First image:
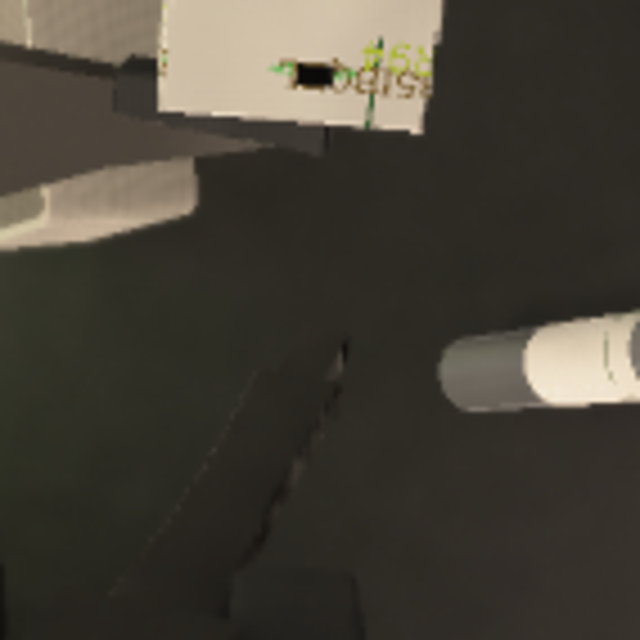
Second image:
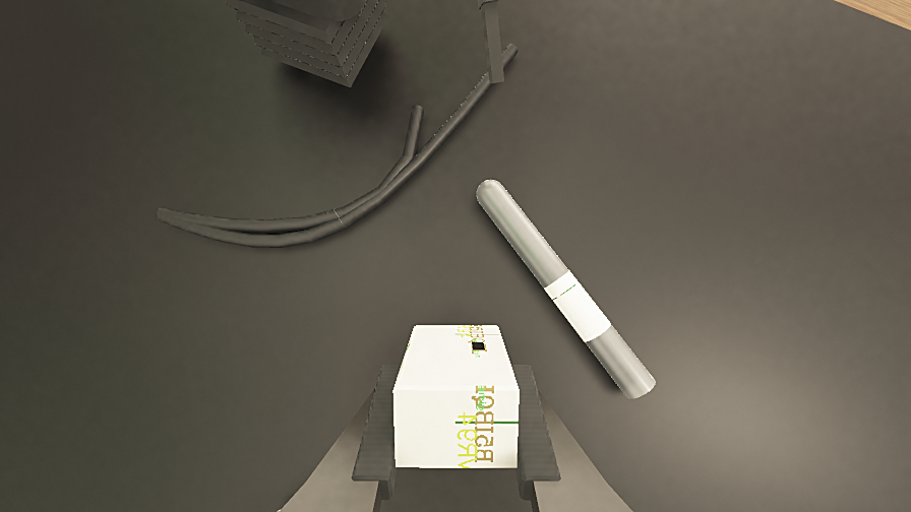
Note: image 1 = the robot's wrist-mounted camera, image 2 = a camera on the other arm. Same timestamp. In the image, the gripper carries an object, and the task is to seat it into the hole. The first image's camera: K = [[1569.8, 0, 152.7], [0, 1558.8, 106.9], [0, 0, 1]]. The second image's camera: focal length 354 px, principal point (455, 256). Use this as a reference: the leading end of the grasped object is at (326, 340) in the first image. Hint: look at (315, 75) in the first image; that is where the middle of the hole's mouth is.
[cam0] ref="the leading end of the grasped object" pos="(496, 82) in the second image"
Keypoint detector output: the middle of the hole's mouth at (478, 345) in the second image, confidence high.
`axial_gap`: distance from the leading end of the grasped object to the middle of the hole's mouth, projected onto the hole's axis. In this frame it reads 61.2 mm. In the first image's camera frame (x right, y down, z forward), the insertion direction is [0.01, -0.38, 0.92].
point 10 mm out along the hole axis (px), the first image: (323, 105)

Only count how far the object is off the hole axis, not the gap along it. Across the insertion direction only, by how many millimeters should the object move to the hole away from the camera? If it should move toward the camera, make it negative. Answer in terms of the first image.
-1.7 mm

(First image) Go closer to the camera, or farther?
Closer.
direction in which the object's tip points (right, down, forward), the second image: [0.17, 0.88, 0.44]
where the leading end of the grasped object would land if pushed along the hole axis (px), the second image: (492, 352)
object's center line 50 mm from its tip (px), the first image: (182, 591)
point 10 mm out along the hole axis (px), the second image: (478, 307)

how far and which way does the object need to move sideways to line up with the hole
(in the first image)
4.9 mm right
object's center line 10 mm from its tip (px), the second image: (490, 27)
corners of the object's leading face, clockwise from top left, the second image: (489, 83), (500, 81), (504, 81), (492, 83)

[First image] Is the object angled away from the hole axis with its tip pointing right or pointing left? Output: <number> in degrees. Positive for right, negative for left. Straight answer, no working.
13

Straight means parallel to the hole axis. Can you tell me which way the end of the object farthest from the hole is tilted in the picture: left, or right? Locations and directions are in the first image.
Left

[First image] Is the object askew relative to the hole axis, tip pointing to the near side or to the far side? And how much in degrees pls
far side, 15°

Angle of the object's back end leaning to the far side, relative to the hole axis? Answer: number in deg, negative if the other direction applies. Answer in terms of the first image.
-15
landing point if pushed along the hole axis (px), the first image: (281, 95)

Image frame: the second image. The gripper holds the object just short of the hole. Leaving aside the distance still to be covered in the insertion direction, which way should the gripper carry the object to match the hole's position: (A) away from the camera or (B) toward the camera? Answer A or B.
A

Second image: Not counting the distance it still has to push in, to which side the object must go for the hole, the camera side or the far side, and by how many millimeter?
To the far side, 3.8 mm.

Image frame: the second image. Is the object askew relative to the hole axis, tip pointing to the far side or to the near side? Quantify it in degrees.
far side, 18°

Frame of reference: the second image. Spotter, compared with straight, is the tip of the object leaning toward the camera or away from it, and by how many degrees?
Away from the camera, 18°
